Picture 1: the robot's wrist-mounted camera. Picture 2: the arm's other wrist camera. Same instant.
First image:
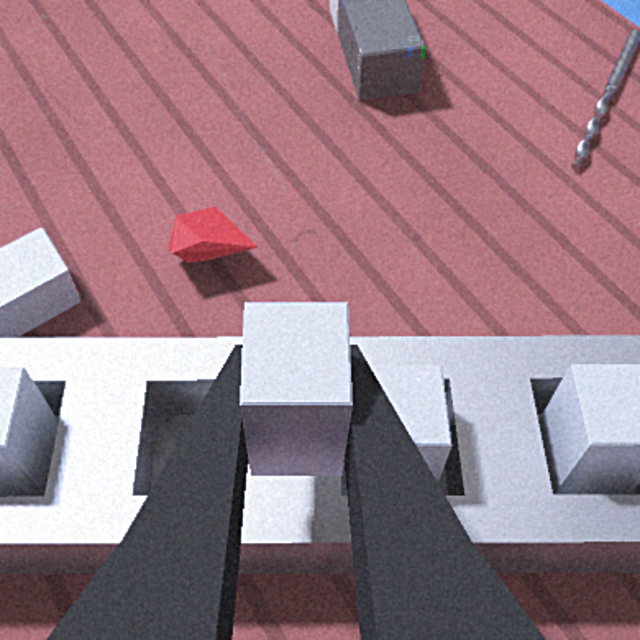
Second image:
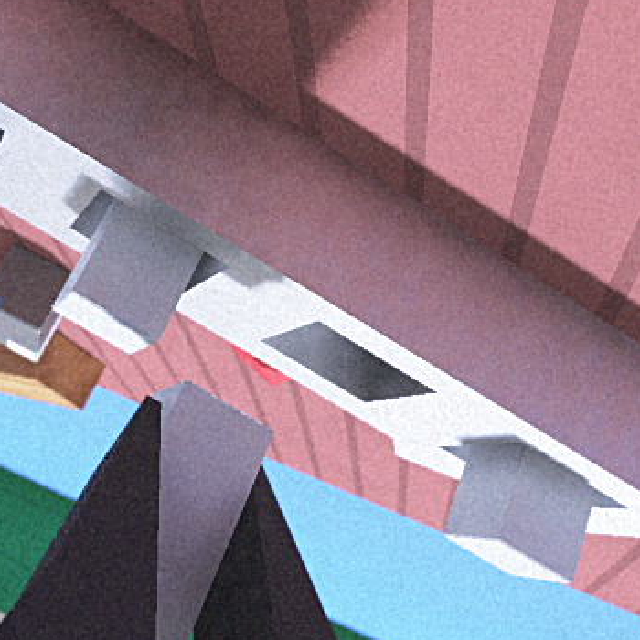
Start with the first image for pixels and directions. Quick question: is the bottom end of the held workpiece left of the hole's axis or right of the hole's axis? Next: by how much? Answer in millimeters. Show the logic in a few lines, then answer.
Tip at (296, 430), hole at (197, 435)
Gap along the axis ≈ 17.9 mm
Pushed straight in, it lands at (297, 468)
Its miss has a component of 93.1 px right
Scale that way ≈ 5.62 px/mm
Offset = 93.1 / 5.62 = 16.6 mm
Answer: 16.6 mm right
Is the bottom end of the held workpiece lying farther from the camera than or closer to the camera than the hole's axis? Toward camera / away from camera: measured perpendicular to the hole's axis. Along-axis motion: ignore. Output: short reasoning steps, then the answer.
The first image: tip at (296, 430), hole at (197, 435)
The second image: tip at (211, 410), hole at (343, 364)
Let g be the gap along the axis, d the offset away from the first image's camera, and s the offset to the right in the first image
s ≈ 16.6 mm
In the first image it looks -4.3 mm out along the axis: 0.37 g + 0.92 d - 0.13 s = -4.3
In the second image it looks 13.0 mm out along the axis: 0.95 g + 0.31 d - 0.07 s = 13.0
Solving: g = 18.0 mm, d = -9.6 mm
Answer: Closer
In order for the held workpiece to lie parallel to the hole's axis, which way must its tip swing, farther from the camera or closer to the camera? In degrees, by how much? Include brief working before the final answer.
Tip at (296, 430)
30 mm back along its center line: (296, 353)
If it were straight, that would be at (293, 343)
The difference has a component of 10.4 px closer to the camera
At about 7.09 px/mm, that's 10.4 / 7.09 = 1.5 mm
Its rear end leans asin(1.5 / 30) = 3° that way, so its tip points farther from the camera
Answer: 3° closer
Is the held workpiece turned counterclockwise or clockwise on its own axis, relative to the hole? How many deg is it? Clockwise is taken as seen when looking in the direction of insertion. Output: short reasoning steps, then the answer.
Across its tip, its midline runs from (252, 430) to (340, 430)
Matched to the hole, that would run from (252, 430) to (340, 430)
So it's rolled about 0°
Answer: 0°
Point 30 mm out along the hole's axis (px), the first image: (177, 361)
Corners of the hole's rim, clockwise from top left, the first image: (146, 379), (258, 379), (254, 495), (131, 496)
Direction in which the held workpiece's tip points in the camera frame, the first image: [0.00, 0.61, 0.79]
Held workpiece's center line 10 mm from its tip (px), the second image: (181, 476)
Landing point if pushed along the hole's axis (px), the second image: (262, 299)
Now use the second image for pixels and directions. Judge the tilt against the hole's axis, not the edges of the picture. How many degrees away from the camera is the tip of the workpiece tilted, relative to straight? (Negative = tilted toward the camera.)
3°
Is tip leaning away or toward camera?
away
